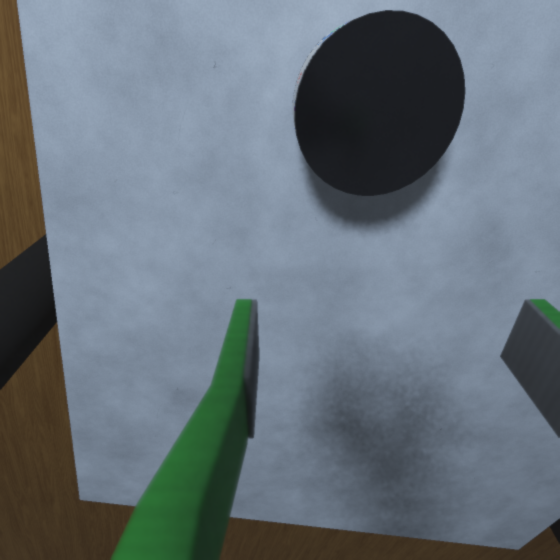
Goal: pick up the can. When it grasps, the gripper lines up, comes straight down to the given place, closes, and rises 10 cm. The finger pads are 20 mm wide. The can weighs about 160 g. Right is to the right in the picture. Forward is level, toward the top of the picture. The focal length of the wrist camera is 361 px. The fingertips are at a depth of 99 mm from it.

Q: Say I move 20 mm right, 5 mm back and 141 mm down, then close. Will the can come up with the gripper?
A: No

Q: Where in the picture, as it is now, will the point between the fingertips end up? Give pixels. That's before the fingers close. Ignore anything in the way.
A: (360, 185)

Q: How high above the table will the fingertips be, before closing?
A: 16 mm

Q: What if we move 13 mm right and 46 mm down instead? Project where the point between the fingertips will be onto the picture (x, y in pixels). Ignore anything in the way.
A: (389, 250)

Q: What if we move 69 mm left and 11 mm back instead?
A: (141, 357)
